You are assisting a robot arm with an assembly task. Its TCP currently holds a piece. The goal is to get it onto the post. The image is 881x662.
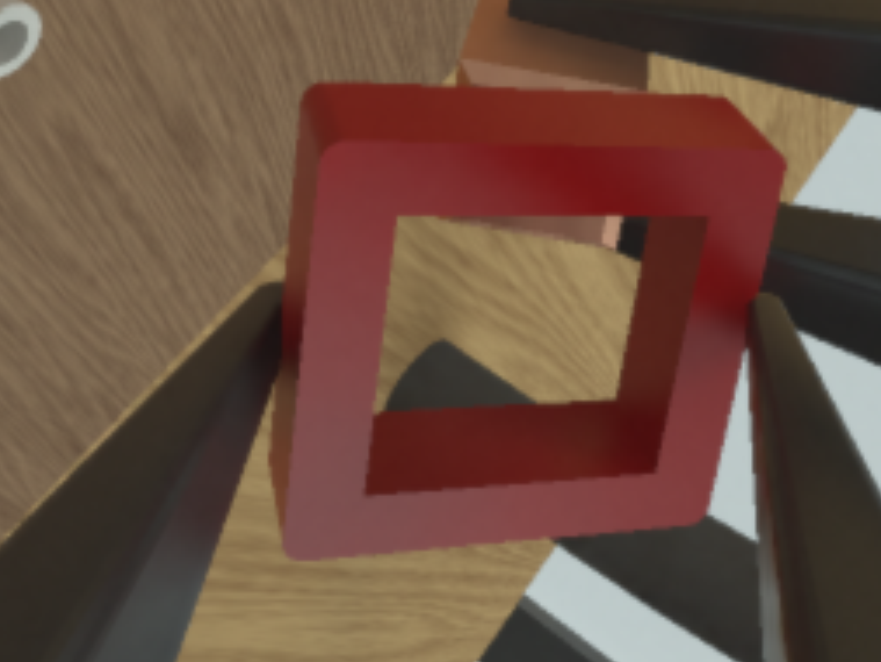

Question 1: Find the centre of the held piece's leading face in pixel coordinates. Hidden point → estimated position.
(502, 284)
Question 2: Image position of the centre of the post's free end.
(538, 165)
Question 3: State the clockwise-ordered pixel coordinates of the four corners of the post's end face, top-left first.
(471, 83), (627, 110), (601, 242), (452, 217)
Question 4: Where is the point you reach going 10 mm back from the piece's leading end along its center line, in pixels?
(528, 336)
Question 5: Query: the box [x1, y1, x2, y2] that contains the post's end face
[452, 83, 627, 242]
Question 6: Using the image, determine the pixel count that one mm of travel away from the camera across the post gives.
8.2
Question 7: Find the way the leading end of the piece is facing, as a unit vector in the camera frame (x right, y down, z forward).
[-0.35, -0.40, 0.84]
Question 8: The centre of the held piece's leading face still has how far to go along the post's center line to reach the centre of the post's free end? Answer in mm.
11.2 mm
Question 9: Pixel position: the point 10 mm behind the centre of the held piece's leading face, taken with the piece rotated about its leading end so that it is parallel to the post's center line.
(491, 342)
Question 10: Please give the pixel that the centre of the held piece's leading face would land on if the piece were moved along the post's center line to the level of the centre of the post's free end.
(514, 226)
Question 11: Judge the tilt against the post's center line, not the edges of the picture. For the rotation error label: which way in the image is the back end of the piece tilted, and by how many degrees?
Right, 20°
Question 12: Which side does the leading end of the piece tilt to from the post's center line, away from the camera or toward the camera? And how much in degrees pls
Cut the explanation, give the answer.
away, 6°
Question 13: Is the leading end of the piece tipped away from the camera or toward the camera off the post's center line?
away
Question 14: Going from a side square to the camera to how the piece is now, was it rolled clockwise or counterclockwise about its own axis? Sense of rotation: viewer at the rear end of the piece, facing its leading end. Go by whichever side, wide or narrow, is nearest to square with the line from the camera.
clockwise
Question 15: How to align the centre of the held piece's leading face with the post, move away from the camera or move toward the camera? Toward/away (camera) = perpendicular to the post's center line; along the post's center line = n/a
toward
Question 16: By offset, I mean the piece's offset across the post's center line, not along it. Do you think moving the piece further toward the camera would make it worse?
No
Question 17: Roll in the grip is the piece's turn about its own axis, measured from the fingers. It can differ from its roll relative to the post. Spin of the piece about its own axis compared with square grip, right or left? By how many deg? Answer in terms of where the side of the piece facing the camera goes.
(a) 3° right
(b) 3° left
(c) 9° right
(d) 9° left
c
